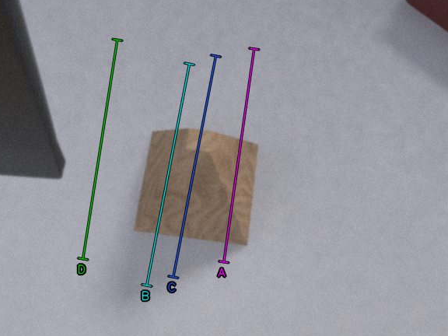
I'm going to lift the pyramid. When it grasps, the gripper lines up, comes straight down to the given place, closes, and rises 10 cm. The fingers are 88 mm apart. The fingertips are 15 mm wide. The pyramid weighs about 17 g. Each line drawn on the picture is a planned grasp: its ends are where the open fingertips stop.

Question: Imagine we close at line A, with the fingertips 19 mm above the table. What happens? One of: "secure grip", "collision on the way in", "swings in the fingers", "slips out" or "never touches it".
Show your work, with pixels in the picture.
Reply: Open fingertips: (223, 261) and (254, 48)
Way in: clear.
The fingers overlap it by 14 mm from their tips.
Width at the pads: 24 mm
Once gripped, the pads press on it about 25° from head-on.
Weight: about 17 g
Center of mass: (198, 173), 9 mm horizontally from the middle of where it's gripped
The pads can hold that.
Answer: secure grip
